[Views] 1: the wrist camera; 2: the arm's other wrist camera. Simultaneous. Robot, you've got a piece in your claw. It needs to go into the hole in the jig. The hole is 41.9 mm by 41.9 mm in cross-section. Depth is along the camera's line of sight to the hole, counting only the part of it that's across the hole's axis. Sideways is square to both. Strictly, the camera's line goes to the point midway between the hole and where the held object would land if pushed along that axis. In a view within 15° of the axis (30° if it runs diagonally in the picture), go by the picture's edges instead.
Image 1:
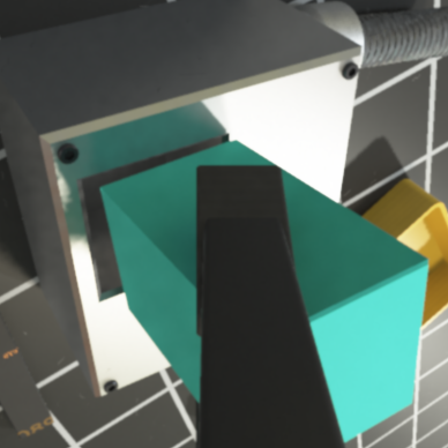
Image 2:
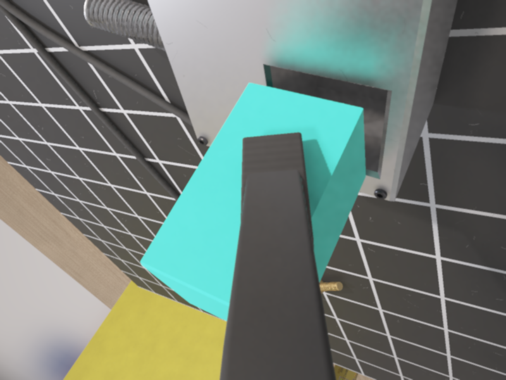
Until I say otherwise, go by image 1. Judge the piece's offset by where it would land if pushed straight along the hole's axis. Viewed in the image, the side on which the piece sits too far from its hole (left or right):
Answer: Right

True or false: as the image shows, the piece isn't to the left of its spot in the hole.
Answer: True

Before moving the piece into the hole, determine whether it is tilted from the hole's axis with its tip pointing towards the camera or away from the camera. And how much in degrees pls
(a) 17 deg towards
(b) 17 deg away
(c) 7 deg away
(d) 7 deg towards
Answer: c

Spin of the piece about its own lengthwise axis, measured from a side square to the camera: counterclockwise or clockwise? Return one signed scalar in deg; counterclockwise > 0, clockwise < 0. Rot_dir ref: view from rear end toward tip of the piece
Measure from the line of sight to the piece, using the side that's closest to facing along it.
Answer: -31

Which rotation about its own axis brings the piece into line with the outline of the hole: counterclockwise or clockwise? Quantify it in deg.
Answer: clockwise, 2 deg

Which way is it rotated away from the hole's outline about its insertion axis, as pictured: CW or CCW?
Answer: CCW
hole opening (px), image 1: [161, 221]
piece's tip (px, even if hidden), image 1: [179, 225]
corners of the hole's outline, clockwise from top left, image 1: [83, 183], [224, 139], [223, 251], [103, 297]
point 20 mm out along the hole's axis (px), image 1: [194, 261]
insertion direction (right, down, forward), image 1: [-0.47, -0.57, 0.67]
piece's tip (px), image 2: [311, 130]
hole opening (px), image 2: [325, 124]
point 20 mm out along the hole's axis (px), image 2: [303, 164]
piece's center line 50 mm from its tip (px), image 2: [250, 248]
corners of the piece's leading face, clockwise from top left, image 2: [252, 83], [361, 107], [364, 173], [274, 147]
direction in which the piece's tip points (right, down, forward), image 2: [0.45, -0.82, 0.36]
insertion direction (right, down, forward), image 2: [0.45, -0.75, 0.48]
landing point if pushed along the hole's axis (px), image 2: [315, 122]
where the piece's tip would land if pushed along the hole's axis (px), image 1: [172, 216]
